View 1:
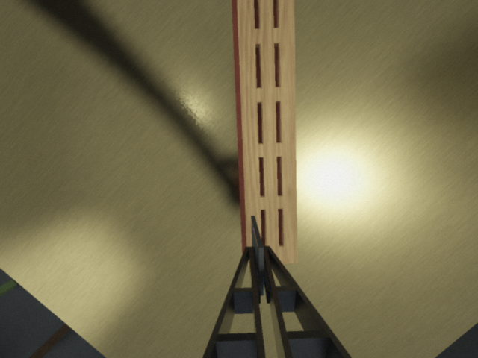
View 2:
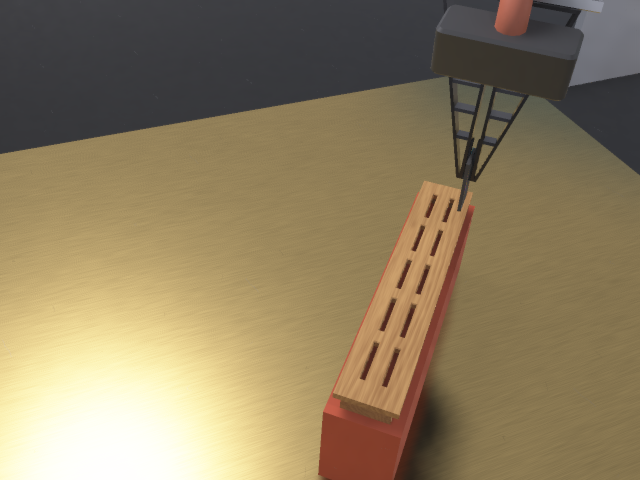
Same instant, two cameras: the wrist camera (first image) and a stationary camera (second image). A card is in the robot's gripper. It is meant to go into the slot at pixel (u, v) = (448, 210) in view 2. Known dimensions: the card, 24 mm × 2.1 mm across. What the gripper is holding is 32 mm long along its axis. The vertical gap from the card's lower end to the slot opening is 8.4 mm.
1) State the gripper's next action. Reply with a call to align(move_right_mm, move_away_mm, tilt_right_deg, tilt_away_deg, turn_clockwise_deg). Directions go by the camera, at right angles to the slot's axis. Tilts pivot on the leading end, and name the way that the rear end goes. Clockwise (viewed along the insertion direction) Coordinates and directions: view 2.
align(-7.0, 0.5, 1, -8, 0)
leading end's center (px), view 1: [253, 234]
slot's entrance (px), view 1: [263, 228]
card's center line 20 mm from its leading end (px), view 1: [257, 255]
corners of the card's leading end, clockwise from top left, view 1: [250, 215], [254, 215], [255, 251], [251, 251]
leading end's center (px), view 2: [462, 202]
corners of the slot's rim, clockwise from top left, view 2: [450, 198], [454, 199], [446, 222], [442, 221]
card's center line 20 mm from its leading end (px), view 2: [467, 173]
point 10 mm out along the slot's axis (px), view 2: [451, 197]
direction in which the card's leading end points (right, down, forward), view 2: [-0.06, 0.83, 0.56]
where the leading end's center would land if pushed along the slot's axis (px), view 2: [459, 212]
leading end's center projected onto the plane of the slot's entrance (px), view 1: [252, 228]
